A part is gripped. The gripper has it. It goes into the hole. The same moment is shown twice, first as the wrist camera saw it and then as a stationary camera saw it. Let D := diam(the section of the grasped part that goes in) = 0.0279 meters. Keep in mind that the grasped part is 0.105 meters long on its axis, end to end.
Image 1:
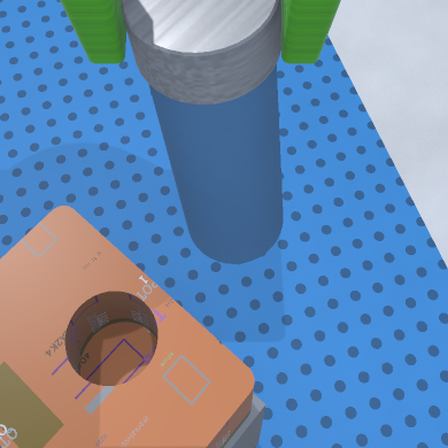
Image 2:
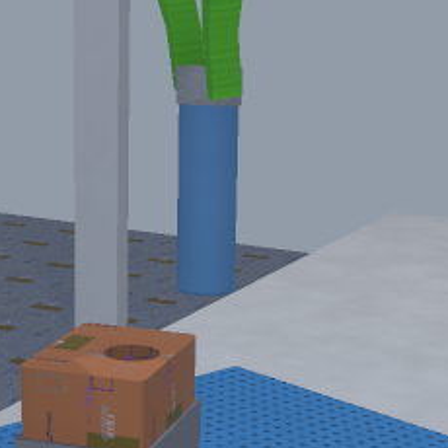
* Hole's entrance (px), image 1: (111, 337)
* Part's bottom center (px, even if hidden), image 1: (235, 220)
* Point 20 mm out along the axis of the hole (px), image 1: (104, 317)
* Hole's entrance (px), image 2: (131, 352)
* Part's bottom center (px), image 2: (205, 292)
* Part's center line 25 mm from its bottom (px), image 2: (206, 240)
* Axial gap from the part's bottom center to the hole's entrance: 39 mm
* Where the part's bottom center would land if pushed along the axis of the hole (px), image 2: (203, 370)
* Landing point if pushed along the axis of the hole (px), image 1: (234, 267)
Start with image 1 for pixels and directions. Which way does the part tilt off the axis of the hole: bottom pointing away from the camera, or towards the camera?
Towards
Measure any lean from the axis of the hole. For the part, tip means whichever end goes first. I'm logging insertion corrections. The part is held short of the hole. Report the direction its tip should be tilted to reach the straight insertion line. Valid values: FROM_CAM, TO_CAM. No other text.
FROM_CAM
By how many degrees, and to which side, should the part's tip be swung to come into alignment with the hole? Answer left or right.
4.1 degrees, left
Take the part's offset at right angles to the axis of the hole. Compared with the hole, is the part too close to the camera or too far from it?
Too far
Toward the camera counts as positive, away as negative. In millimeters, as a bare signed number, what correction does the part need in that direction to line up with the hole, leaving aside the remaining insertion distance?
15
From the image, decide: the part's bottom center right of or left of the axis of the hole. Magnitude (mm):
42 mm right
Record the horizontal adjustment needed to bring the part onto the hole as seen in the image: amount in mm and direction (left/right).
42 mm left
